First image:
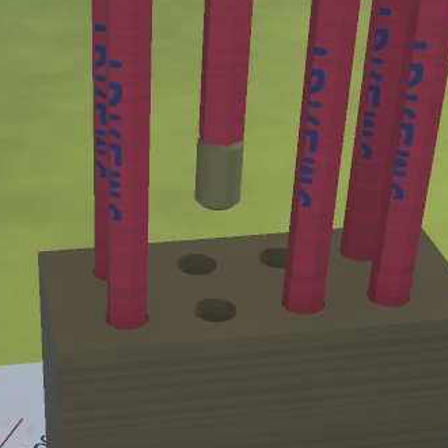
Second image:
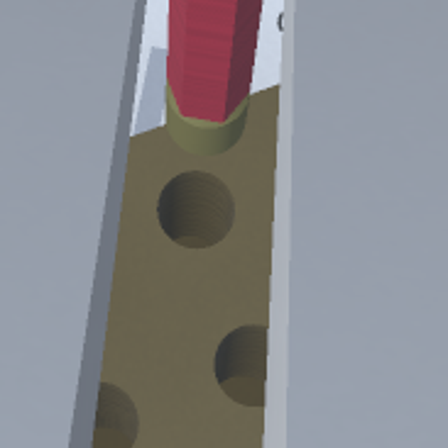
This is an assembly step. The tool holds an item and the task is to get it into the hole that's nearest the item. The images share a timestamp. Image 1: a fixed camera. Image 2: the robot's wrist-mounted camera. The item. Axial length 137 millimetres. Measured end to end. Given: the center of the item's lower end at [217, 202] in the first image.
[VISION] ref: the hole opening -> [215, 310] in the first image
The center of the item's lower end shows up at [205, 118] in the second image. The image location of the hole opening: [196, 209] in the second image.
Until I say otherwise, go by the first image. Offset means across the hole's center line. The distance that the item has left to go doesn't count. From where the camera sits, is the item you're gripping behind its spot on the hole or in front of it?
In front
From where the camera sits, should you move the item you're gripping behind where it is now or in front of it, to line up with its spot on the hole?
Behind
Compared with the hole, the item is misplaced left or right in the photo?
Left
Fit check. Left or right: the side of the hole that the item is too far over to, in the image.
Left
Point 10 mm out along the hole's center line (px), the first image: [217, 269]
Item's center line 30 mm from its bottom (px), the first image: [225, 51]
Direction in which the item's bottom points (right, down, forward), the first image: [0.01, 0.82, 0.57]
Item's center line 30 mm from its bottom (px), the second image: [212, 38]
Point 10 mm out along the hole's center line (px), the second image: [197, 189]
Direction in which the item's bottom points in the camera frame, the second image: [0.02, 0.45, 0.89]
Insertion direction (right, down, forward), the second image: [0.02, 0.45, 0.89]
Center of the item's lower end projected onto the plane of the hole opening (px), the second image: [200, 177]
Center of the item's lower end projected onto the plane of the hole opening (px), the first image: [210, 319]
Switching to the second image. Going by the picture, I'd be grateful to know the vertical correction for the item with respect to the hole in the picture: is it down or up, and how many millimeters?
Down, 3.7 mm
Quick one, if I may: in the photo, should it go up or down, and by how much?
Down, 3.7 mm
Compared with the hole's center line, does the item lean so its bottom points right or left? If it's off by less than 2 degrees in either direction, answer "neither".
neither
